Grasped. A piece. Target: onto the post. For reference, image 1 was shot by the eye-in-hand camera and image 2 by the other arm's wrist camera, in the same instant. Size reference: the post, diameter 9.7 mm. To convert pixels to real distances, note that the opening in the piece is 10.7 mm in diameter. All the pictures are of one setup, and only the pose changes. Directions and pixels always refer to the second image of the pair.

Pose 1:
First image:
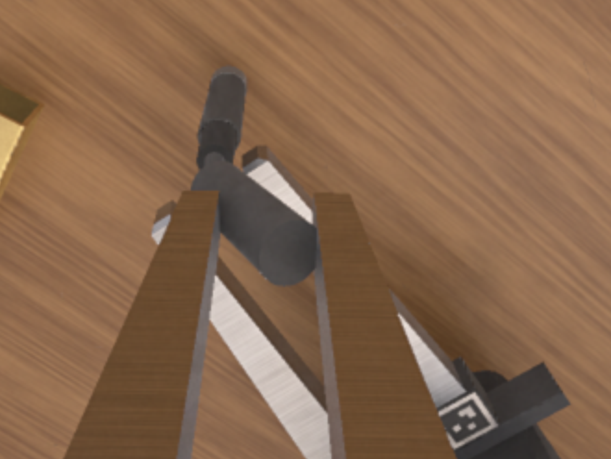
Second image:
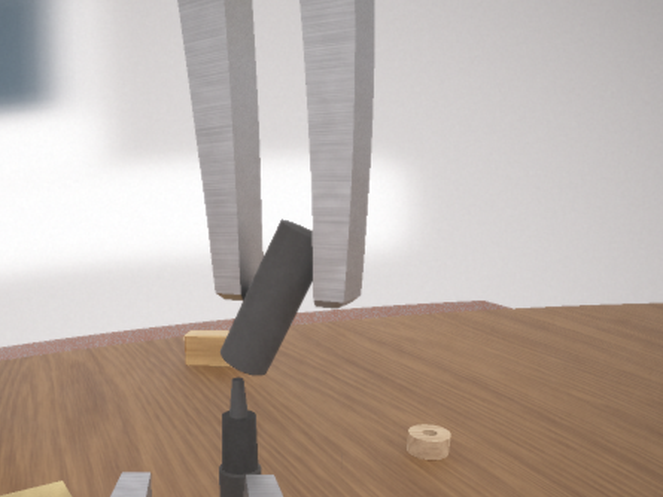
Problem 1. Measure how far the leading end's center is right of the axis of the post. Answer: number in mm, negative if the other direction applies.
1.5
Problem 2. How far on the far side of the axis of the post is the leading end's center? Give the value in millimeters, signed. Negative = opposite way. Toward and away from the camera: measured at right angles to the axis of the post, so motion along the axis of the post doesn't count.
-0.7
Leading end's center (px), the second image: (243, 362)
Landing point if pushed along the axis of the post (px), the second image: (243, 379)

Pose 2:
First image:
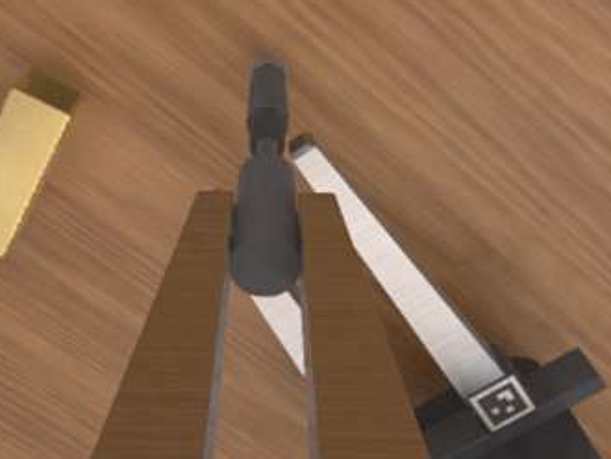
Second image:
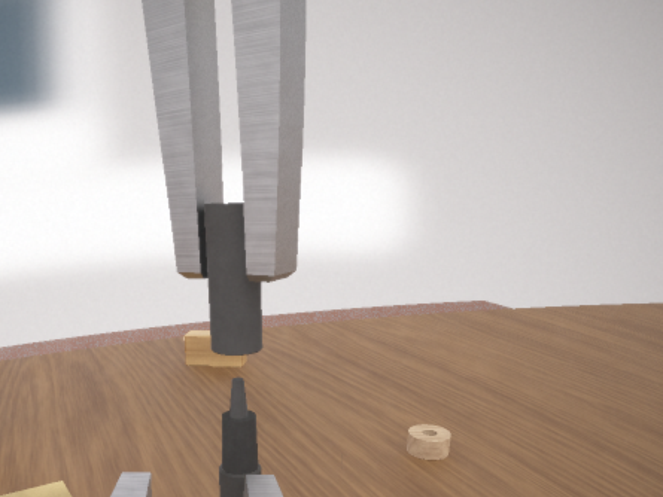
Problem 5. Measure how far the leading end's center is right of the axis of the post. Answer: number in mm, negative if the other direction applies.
0.0
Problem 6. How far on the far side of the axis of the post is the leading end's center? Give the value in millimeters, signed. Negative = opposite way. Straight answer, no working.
0.0
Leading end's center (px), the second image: (236, 349)
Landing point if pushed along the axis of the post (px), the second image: (237, 379)

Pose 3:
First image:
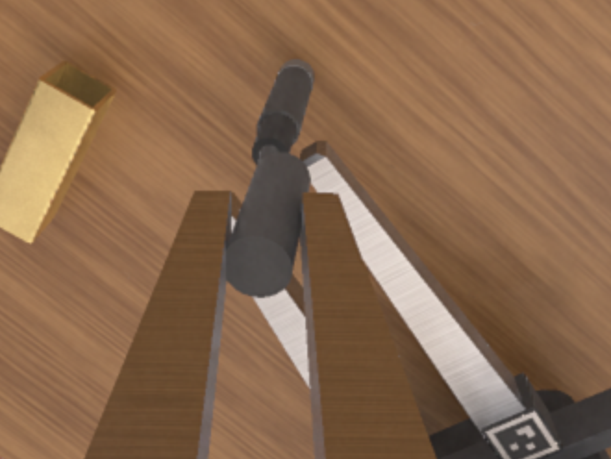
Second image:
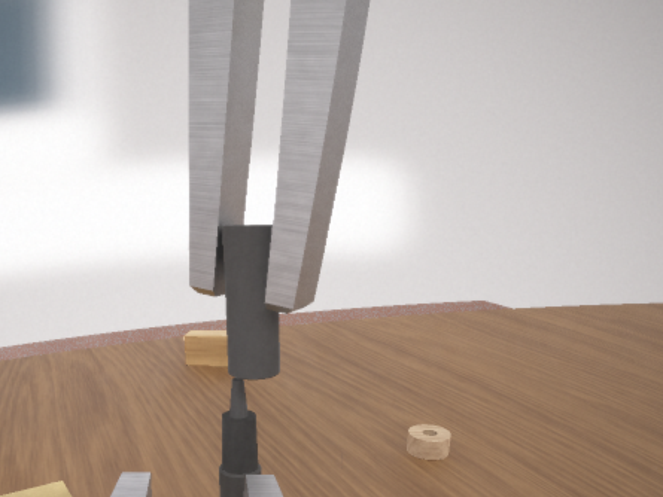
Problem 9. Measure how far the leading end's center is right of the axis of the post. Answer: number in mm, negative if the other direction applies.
4.0
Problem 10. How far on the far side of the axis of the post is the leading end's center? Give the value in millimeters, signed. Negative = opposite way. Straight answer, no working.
-2.2
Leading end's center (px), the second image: (254, 372)
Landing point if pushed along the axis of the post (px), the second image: (254, 381)
